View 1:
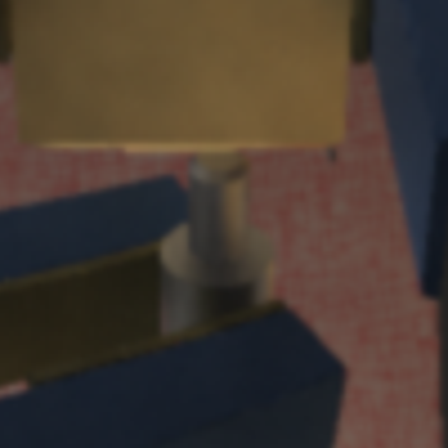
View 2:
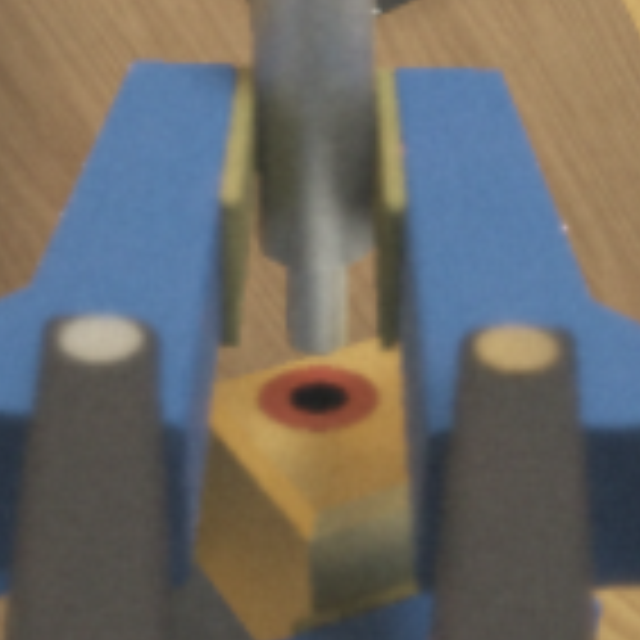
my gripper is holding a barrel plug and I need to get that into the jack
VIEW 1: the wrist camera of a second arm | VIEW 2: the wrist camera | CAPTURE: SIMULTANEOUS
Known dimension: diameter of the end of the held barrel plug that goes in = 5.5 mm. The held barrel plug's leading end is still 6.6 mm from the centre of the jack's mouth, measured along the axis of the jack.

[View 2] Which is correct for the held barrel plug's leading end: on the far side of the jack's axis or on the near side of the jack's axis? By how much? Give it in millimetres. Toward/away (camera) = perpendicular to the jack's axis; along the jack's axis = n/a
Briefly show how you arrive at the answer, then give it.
View 2: tip at [317, 346], jack at [318, 397]
View 1: tip at [219, 157], jack at [232, 93]
Let g be the gap along the axis, d the offset away from view 2's camera, and s the offset to the right in view 2
s ≈ 0.0 mm
In view 2 it looks 4.8 mm out along the axis: 0.83 g + 0.56 d = 4.8
In view 1 it looks -1.0 mm across the axis (right is positive): 0.87 d - 0.49 s = -1.0
Solving: g = 6.6 mm, d = -1.1 mm
Answer: Near side, 1.1 mm
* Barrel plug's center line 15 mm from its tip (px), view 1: [217, 283]
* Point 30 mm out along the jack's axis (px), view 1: [227, 342]
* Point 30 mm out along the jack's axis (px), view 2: [313, 109]
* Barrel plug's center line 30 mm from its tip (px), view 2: [312, 42]
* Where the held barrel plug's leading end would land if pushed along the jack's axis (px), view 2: [318, 404]
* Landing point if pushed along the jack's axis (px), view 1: [220, 96]
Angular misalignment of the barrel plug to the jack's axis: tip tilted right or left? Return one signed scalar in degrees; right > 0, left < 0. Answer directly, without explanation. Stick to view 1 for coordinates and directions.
0
